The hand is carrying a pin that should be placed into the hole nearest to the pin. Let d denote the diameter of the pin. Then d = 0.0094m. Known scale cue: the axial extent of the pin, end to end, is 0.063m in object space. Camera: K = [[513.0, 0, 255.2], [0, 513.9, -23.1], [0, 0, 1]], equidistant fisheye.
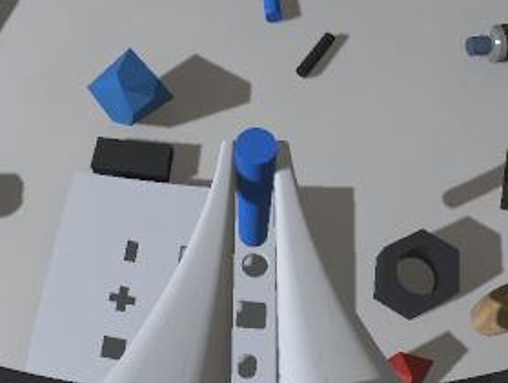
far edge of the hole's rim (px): [255, 253]
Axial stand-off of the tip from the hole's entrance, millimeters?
Hard to tell from this far: about 27 to 49 mm. A closer look would help.
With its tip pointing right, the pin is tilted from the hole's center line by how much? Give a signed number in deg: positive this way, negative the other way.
-1.1
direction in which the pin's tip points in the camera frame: [-0.01, 0.73, 0.68]
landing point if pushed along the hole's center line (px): [254, 263]
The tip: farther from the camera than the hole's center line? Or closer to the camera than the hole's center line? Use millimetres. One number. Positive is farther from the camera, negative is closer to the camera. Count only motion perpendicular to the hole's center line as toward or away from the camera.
+0.5
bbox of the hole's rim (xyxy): [242, 253, 268, 276]
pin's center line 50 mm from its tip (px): [255, 170]
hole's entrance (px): [255, 264]
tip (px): [253, 234]
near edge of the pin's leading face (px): [253, 247]
